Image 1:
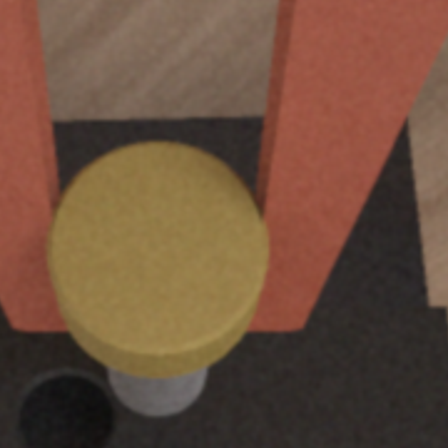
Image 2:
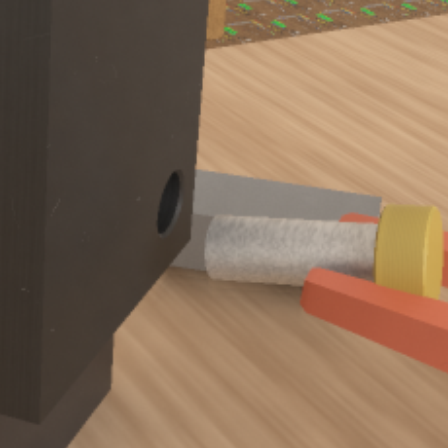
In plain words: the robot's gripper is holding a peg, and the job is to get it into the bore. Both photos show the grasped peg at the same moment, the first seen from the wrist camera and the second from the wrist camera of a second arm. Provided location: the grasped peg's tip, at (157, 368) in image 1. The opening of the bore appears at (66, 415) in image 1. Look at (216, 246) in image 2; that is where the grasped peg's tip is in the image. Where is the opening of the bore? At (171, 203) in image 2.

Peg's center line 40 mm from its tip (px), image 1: (157, 249)
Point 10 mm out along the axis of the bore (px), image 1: (60, 384)
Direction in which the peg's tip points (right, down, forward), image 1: [0.00, 0.15, 0.99]
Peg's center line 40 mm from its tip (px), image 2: (428, 260)
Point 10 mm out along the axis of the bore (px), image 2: (218, 214)
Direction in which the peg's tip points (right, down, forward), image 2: [-0.97, -0.02, 0.26]
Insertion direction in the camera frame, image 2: [-0.96, -0.19, 0.21]
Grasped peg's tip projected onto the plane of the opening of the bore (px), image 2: (146, 230)
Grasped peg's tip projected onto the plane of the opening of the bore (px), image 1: (157, 413)
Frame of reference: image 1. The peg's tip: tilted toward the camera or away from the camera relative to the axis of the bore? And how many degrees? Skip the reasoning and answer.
Away, 10 degrees
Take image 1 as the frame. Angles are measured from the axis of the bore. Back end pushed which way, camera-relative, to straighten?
Away from the camera.
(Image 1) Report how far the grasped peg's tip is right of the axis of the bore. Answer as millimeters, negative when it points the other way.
12
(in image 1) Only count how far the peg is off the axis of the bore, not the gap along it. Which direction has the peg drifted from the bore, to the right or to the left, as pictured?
It has drifted to the right.
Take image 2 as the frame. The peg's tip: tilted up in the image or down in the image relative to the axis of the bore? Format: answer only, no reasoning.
Down
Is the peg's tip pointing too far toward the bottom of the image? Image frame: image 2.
Yes
